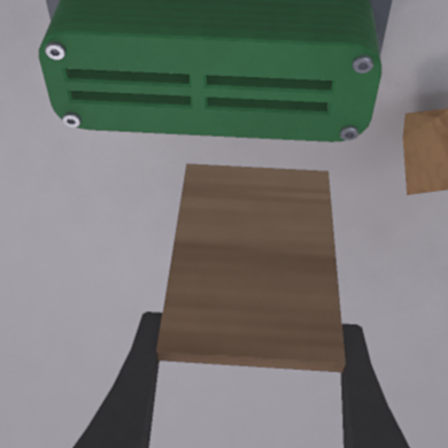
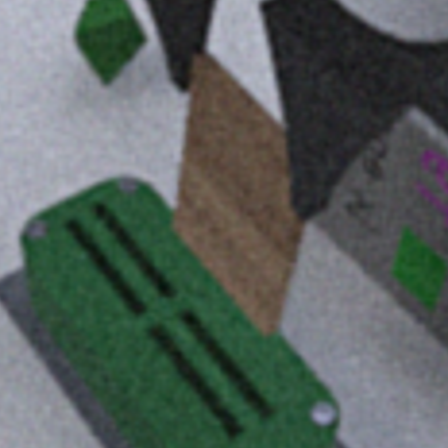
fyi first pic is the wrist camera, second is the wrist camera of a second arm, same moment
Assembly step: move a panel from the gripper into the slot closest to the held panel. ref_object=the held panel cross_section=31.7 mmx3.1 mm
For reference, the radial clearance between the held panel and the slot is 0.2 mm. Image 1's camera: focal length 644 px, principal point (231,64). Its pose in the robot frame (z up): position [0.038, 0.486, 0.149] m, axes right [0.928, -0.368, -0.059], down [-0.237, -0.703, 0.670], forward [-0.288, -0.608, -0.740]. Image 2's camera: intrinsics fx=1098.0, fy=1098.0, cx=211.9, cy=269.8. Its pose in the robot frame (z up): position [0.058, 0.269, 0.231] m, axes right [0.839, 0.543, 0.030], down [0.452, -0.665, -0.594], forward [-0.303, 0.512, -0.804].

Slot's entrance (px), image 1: (268,84)
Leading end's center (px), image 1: (256,171)
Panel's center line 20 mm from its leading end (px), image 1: (254,244)
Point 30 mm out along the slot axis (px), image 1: (266,178)
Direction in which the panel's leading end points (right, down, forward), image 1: [0.06, -0.59, 0.80]
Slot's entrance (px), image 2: (225,360)
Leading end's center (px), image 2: (223,277)
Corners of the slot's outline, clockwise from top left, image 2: (176,313), (190,306), (276,411), (263,419)
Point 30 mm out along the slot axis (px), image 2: (231,278)
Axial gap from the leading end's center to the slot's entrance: 28.0 mm
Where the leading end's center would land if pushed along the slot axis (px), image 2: (218,353)
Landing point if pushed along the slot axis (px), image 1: (260,84)

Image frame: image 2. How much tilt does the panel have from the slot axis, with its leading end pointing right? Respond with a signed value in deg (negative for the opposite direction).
-4

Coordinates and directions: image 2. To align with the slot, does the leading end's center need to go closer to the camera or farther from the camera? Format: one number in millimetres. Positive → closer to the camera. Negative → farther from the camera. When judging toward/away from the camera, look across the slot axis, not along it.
1.6

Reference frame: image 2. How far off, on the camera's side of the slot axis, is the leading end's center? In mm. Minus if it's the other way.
-1.6

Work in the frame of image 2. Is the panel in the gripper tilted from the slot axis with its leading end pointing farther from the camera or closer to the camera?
Closer

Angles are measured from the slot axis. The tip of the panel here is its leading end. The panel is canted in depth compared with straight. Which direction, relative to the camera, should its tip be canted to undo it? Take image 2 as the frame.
Away from the camera

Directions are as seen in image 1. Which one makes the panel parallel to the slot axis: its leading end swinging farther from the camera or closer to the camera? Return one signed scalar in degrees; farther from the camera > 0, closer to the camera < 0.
-6
